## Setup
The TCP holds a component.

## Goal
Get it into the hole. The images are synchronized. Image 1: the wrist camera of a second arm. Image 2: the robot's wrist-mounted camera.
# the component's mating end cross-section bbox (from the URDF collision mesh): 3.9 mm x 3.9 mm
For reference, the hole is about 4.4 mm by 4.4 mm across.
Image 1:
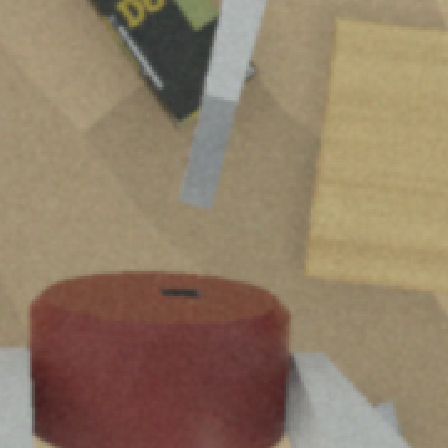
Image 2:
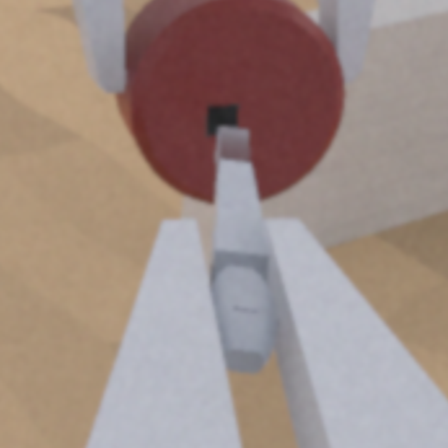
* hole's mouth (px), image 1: (180, 292)
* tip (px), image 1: (194, 203)
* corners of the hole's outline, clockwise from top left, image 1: (160, 288), (196, 288), (201, 296), (164, 296)
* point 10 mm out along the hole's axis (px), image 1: (183, 210)
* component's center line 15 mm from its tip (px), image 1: (225, 78)
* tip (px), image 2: (231, 141)
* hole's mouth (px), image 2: (222, 120)
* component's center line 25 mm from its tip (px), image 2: (235, 211)
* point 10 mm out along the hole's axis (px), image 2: (238, 142)
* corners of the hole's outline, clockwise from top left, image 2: (207, 105), (238, 104), (237, 134), (206, 136)
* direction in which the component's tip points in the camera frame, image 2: [0.05, -0.37, 0.93]
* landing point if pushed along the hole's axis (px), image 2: (214, 117)
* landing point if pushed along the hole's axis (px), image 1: (191, 293)
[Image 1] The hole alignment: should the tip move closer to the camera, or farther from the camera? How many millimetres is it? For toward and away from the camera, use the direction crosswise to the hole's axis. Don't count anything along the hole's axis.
0.3 mm farther
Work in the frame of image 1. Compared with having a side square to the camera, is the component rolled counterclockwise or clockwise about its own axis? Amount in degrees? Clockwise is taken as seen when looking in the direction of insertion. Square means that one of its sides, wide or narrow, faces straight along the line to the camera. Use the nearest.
Hard to tell from this view: somewhere between 7° clockwise and 28° counterclockwise. I'd look again from closer, or from another side.
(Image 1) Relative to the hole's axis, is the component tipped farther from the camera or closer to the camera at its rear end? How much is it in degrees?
4° farther
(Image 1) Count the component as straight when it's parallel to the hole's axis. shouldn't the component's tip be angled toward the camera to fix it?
no
